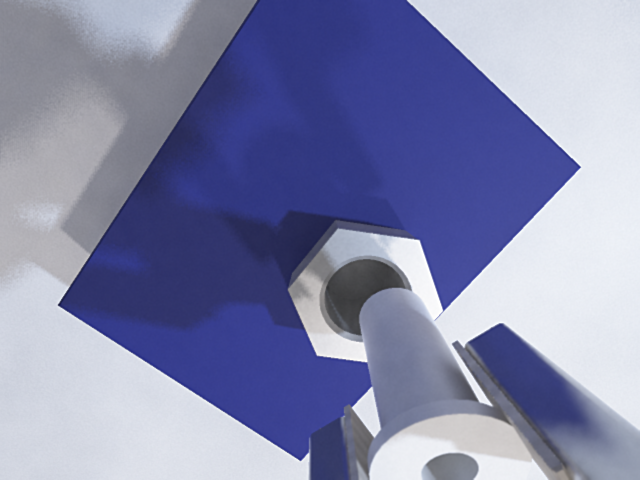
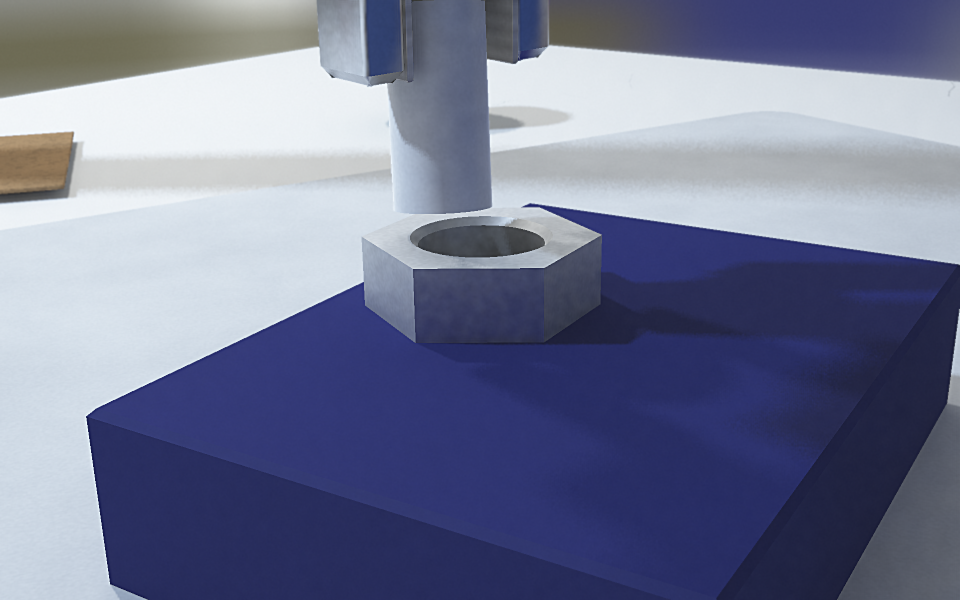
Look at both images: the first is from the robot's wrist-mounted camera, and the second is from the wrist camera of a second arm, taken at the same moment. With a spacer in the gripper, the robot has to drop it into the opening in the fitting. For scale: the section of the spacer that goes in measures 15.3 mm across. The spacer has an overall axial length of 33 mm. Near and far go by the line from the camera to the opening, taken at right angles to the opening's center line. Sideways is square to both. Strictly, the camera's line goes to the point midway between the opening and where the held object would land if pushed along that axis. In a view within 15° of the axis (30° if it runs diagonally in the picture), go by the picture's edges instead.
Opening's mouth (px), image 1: (365, 300)
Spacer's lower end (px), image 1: (393, 317)
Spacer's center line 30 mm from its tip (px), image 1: (440, 447)
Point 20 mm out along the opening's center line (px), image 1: (382, 347)
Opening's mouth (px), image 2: (481, 235)
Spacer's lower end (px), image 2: (443, 207)
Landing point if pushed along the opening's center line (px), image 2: (443, 233)
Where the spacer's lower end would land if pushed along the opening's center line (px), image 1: (389, 309)

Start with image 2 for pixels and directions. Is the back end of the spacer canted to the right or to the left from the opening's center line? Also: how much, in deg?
Left, 1°

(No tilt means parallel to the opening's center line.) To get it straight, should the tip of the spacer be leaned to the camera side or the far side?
Lean it 9° to the far side.

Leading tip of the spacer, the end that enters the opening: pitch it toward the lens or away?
Away

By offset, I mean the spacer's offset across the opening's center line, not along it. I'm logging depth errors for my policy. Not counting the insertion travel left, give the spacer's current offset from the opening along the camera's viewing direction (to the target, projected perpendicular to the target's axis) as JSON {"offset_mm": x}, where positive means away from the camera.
{"offset_mm": 1.7}

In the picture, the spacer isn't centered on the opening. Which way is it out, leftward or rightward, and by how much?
Leftward, 5.8 mm

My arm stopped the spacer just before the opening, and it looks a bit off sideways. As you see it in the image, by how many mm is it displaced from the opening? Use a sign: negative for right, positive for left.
+5.8 mm
